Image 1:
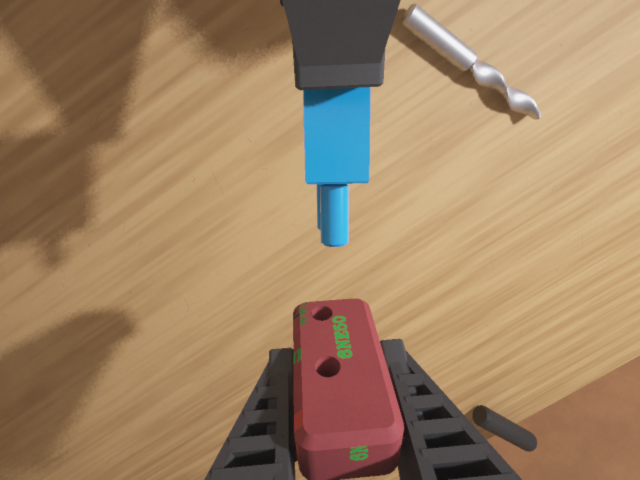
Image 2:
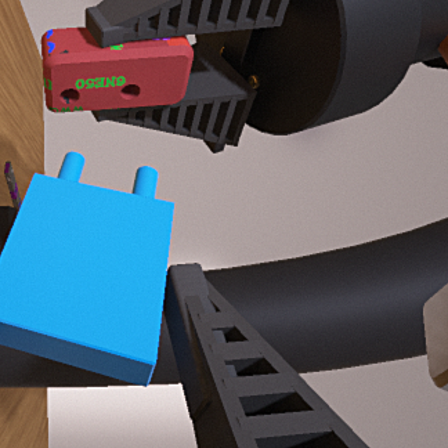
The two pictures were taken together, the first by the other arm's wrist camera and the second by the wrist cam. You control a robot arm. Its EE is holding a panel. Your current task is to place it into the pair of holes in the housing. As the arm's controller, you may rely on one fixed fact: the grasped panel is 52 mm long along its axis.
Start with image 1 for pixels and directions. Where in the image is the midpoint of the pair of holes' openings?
(324, 337)
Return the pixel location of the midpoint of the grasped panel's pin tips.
(331, 236)
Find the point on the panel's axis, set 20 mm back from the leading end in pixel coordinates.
(330, 152)
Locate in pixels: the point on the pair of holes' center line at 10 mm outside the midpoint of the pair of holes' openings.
(323, 311)
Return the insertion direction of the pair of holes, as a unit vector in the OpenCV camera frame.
[0.04, 0.86, 0.52]
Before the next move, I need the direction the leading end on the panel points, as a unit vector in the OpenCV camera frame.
[0.02, 0.98, 0.19]
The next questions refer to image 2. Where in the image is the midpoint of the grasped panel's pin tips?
(110, 164)
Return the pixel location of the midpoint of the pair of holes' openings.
(100, 94)
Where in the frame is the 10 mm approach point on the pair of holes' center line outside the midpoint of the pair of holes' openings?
(104, 115)
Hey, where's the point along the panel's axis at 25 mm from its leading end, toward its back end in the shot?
(91, 240)
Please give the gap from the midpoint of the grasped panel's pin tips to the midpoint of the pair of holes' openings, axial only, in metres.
0.032
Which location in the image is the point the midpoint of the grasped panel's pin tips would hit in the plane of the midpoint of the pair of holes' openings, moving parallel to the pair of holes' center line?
(94, 88)
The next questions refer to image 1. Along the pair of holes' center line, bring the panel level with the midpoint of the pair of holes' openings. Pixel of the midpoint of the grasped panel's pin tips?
(333, 331)
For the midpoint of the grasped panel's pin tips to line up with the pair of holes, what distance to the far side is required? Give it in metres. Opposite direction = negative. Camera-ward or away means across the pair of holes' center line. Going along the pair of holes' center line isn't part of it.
-0.002
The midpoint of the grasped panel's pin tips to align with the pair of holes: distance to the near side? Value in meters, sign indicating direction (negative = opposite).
0.002
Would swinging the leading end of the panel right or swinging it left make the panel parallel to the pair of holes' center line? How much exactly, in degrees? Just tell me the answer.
1° right
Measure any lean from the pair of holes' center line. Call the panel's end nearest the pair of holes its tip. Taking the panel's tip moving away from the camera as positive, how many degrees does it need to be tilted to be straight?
20°
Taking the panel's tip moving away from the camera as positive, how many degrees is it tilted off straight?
-20°
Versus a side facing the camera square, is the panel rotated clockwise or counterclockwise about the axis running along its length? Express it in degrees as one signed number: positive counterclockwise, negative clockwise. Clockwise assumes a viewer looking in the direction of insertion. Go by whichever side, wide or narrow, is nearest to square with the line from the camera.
4
